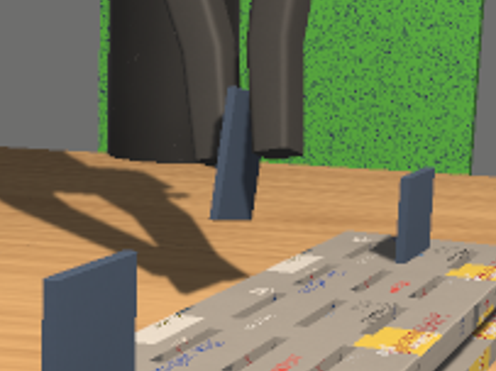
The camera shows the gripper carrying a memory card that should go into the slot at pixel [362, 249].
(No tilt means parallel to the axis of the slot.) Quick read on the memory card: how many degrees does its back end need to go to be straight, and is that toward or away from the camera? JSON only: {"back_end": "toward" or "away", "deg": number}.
{"back_end": "toward", "deg": 6}
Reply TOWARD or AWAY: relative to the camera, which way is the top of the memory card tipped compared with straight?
AWAY
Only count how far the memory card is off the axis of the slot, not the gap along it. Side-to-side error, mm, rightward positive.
-31.9 mm
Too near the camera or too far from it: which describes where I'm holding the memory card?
Too far from it.
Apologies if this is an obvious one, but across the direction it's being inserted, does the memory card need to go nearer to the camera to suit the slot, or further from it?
nearer
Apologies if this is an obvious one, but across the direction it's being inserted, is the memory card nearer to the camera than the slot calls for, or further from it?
further
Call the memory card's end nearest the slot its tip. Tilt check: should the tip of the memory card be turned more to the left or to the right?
right
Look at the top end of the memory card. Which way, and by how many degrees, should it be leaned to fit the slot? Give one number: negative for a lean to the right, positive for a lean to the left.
+6°
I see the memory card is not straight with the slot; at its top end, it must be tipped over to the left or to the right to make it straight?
It must be tipped to the left.
